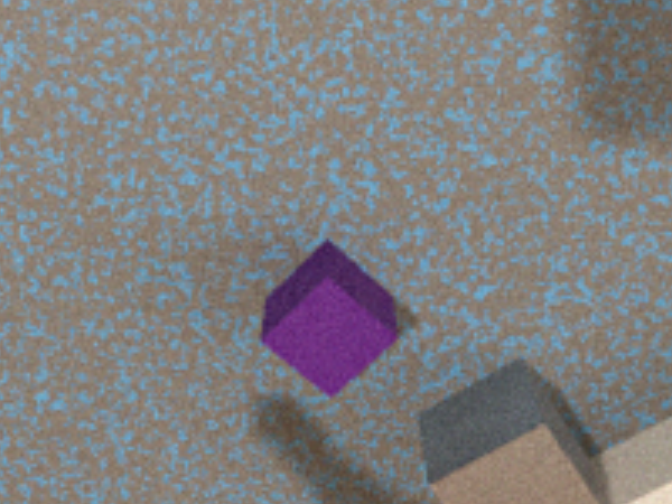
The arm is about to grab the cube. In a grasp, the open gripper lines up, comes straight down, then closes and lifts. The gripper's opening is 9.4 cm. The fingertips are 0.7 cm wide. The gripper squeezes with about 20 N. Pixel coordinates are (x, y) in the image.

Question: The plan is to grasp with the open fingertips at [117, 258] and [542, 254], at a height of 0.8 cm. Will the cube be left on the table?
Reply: Yes.
